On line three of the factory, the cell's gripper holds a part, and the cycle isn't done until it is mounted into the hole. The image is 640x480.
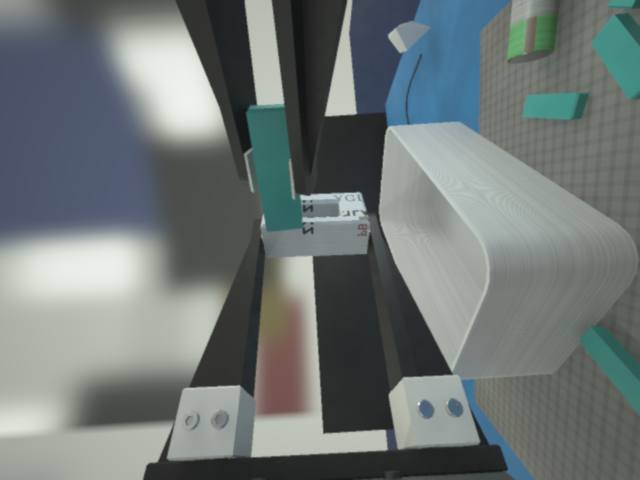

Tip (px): (284, 226)
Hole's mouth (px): (319, 207)
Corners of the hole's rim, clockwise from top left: (299, 201), (338, 200), (340, 213), (299, 215)
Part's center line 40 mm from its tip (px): (272, 124)
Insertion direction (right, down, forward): [0.02, 0.78, 0.63]
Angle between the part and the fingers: 5°
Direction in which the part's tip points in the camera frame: [0.03, 0.81, 0.58]
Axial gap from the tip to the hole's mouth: 1.7 mm
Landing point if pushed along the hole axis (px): (285, 230)
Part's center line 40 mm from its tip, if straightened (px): (272, 126)

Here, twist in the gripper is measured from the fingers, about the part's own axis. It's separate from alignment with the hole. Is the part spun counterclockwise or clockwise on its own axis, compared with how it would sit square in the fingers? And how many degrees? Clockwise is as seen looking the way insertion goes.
Counterclockwise, 27°

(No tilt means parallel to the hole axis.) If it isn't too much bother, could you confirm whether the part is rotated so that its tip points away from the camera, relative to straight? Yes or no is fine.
No

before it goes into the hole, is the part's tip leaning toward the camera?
yes

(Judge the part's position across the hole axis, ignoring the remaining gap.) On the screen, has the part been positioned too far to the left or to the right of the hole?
It has been positioned too far to the left.

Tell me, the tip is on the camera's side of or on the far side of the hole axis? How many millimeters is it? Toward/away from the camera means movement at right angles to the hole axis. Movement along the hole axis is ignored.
Camera's side, 15.3 mm

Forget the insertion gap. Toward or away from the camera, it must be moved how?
Away from the camera
